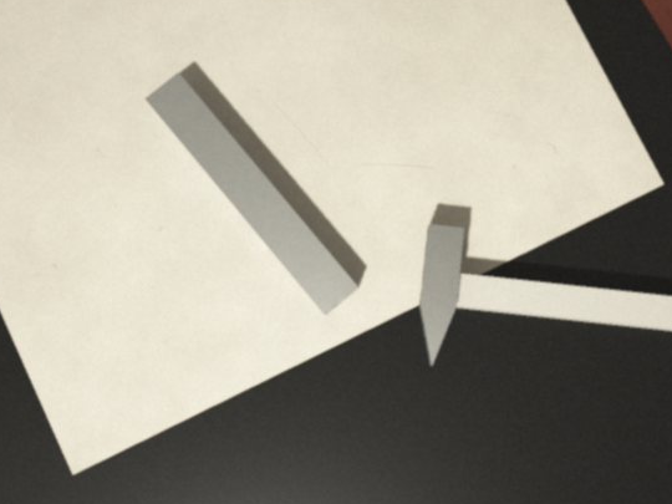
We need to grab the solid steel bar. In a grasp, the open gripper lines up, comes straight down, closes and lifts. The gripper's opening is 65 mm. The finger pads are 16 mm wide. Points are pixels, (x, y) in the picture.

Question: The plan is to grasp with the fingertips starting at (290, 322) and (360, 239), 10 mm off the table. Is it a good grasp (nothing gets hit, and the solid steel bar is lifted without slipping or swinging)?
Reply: No.
